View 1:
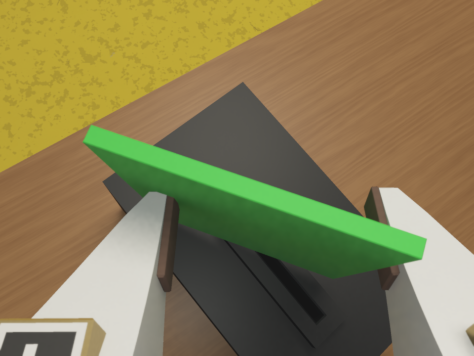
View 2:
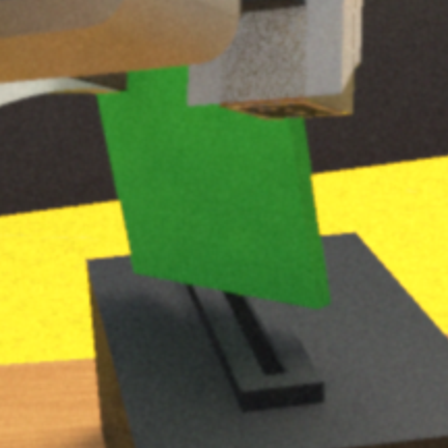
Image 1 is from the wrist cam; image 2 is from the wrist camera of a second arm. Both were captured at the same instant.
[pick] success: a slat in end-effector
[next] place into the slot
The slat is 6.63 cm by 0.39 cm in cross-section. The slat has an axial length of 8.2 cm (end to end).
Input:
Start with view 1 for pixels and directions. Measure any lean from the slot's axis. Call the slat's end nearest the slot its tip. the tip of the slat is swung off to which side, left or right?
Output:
right
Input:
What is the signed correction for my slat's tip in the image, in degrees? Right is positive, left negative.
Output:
-8.5°
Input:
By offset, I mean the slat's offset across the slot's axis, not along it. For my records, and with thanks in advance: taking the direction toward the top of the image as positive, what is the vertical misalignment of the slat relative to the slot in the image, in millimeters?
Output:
+1.8 mm
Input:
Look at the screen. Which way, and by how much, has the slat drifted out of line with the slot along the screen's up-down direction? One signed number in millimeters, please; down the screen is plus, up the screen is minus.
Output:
-1.8 mm
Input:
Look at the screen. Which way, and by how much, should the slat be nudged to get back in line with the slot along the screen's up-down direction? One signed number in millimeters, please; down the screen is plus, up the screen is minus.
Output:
+1.8 mm
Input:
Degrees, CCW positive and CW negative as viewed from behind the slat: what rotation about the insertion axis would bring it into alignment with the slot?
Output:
-29.8°
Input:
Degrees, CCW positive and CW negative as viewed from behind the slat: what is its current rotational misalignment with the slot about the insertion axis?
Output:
29.8°
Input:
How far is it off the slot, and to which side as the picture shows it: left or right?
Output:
6.1 mm to the left
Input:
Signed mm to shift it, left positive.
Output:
-6.1 mm
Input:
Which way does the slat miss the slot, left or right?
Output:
left
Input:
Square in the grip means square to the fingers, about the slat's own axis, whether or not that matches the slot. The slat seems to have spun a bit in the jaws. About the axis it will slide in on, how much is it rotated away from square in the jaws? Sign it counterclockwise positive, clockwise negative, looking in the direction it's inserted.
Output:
-20.4°
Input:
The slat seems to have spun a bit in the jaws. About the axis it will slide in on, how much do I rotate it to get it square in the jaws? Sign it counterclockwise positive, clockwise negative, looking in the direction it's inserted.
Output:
20.4°
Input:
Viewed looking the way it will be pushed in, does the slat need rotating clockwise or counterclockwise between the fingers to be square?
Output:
counterclockwise
